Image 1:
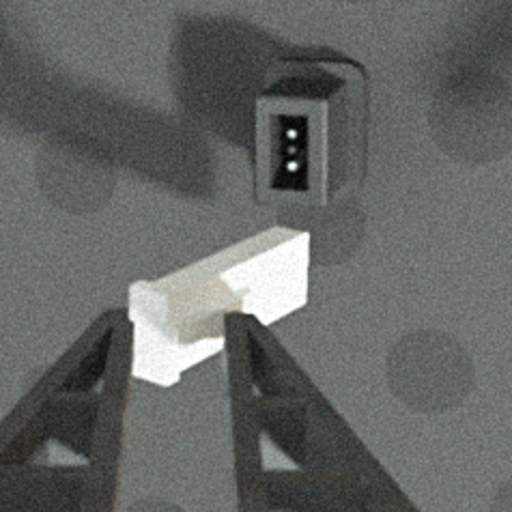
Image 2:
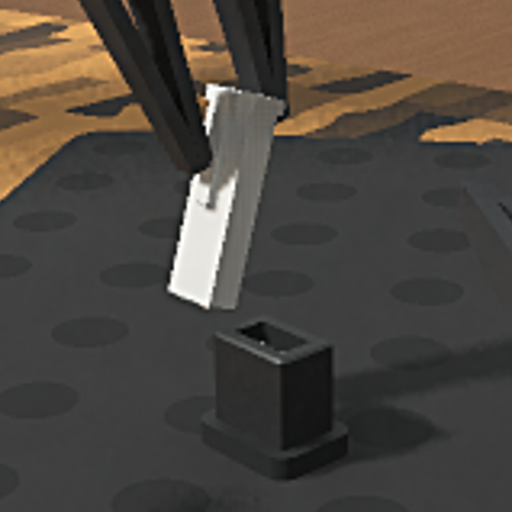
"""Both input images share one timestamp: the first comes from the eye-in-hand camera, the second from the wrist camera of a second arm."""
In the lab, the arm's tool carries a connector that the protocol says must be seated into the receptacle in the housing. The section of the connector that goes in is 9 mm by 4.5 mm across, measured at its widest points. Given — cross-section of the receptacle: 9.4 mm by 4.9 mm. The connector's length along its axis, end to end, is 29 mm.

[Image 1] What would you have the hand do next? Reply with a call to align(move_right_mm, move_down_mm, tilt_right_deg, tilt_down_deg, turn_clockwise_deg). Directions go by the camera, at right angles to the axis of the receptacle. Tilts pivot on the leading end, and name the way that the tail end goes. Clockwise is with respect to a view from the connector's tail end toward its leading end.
align(-0.8, -13.7, 19, -1, -3)
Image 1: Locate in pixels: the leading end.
[291, 263]
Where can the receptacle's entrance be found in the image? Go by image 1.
[289, 153]
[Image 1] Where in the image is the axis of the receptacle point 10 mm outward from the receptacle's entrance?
[267, 172]
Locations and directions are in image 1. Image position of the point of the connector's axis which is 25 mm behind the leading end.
[168, 325]
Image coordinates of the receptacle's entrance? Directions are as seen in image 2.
[272, 336]
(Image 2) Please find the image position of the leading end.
[201, 301]
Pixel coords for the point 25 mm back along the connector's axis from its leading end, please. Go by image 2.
[240, 118]
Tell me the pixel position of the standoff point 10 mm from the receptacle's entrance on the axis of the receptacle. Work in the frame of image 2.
[271, 263]
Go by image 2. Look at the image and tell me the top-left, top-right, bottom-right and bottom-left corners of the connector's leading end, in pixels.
[168, 292], [194, 294], [234, 311], [208, 309]
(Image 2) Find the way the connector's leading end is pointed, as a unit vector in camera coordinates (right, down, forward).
[-0.21, 0.97, 0.10]
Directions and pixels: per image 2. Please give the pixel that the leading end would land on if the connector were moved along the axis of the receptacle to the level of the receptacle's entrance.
[201, 308]
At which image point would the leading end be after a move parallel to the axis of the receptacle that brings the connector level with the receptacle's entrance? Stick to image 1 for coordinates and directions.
[293, 261]
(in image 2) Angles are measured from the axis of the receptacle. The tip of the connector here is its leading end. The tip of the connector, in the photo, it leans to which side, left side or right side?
left
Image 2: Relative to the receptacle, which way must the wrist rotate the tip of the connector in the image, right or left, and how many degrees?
Right, 14 degrees
